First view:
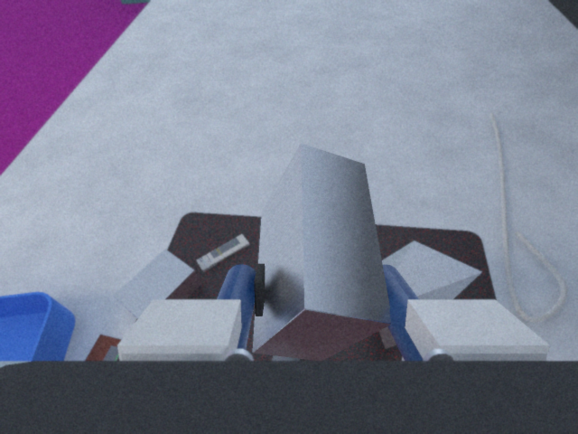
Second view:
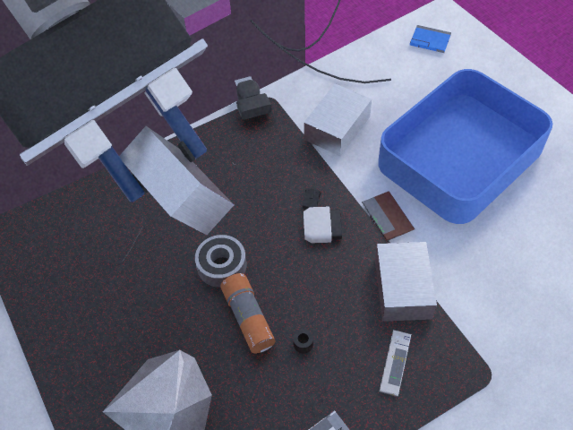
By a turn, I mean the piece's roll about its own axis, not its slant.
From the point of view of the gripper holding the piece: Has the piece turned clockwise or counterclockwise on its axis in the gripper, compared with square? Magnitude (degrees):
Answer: clockwise, 22°
